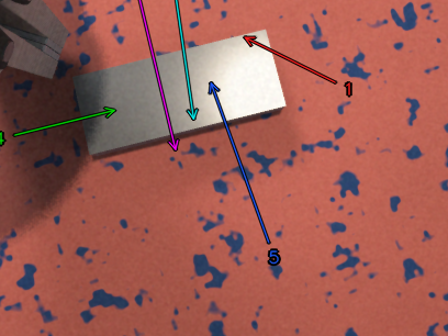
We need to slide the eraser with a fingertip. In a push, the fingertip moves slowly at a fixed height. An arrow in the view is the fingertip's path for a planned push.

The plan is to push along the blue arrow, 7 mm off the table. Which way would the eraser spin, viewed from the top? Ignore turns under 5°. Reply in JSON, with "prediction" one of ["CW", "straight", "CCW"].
{"prediction": "CCW"}
